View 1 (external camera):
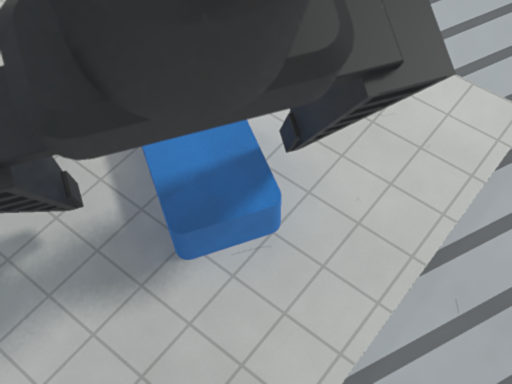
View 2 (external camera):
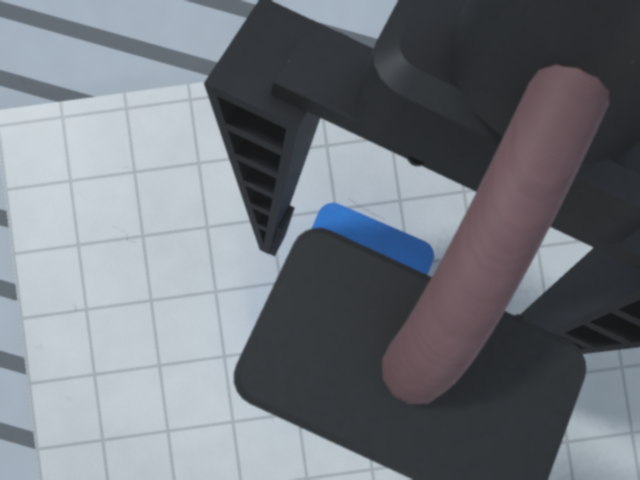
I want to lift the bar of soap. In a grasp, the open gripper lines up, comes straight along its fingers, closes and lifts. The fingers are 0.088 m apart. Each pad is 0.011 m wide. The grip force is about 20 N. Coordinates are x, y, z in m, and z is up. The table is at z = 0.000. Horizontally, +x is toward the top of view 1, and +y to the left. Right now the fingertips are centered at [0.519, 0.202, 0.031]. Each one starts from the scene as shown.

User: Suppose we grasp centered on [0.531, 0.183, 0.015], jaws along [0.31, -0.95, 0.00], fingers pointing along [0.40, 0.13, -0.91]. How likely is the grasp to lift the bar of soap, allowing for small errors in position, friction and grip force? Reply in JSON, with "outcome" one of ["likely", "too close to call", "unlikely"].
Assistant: {"outcome": "likely"}

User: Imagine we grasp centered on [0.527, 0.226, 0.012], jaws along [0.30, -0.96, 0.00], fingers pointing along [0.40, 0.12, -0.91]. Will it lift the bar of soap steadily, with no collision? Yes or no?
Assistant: No

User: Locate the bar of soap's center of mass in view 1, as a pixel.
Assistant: [205, 166]

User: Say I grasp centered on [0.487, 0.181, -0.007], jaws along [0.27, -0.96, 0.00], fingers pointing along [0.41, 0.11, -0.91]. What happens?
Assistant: A finger hits the table on the way in.

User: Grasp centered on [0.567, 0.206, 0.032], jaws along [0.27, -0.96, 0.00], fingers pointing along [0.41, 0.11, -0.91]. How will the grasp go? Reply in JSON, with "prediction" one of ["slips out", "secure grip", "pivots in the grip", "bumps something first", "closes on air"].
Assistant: {"prediction": "closes on air"}

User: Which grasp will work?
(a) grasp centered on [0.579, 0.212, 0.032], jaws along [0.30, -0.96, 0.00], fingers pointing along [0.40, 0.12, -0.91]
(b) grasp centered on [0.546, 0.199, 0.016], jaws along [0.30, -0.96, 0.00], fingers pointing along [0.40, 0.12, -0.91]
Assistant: (b)
